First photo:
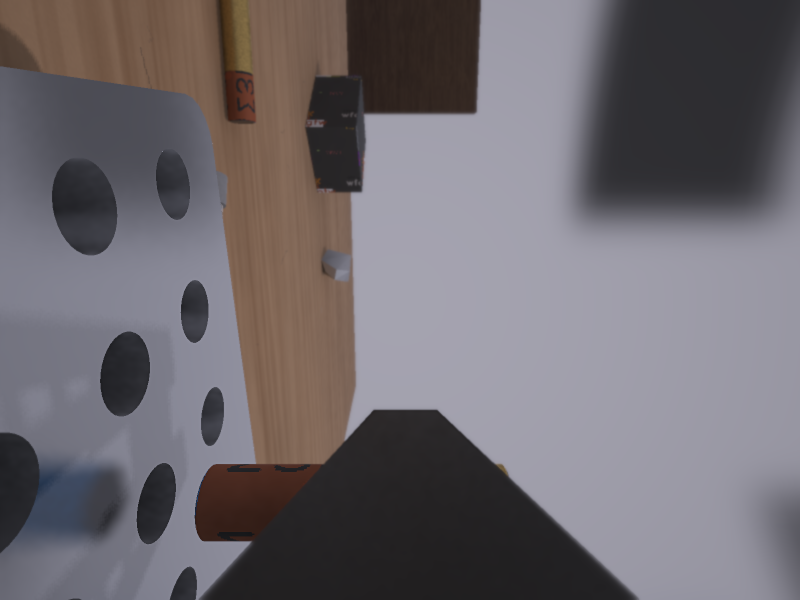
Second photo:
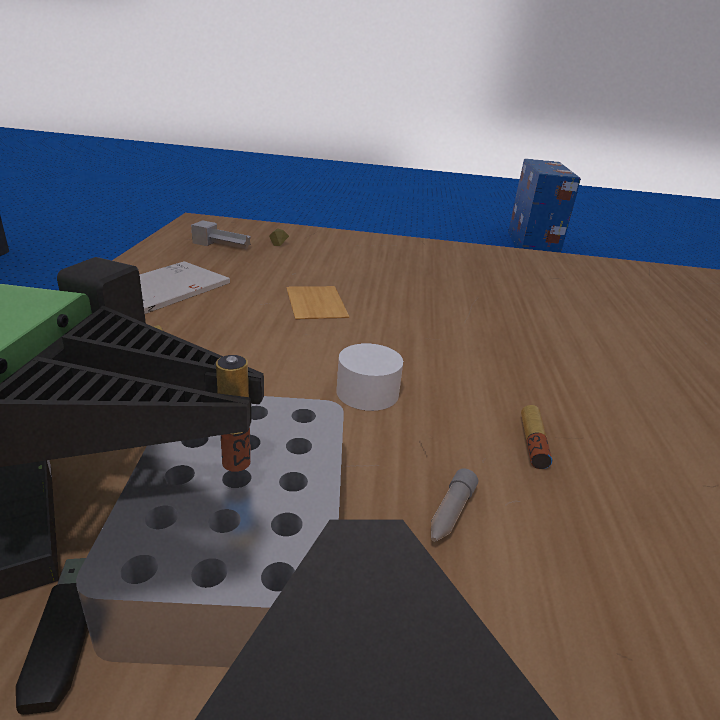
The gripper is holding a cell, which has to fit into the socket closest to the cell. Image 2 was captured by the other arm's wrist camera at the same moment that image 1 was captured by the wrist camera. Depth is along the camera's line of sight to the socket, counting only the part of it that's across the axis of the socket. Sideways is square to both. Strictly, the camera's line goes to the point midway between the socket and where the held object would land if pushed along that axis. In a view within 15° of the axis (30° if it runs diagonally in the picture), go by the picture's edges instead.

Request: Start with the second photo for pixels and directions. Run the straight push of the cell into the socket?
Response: Yes. It's lined up and straight, so guide it straight in.
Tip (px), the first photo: [208, 501]
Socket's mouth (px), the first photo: [157, 502]
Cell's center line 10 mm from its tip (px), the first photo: [276, 501]
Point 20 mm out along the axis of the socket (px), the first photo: [293, 502]
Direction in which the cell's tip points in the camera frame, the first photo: [-1.00, 0.00, 0.00]
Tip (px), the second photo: [236, 463]
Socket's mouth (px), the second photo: [236, 478]
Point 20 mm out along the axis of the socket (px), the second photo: [235, 436]
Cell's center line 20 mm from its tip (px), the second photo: [234, 419]
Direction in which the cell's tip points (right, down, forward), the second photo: [-0.08, 0.87, 0.49]
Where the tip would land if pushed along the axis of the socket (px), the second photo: [237, 478]
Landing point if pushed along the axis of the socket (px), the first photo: [158, 501]
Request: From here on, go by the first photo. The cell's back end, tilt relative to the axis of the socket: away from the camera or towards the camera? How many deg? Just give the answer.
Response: 0 degrees
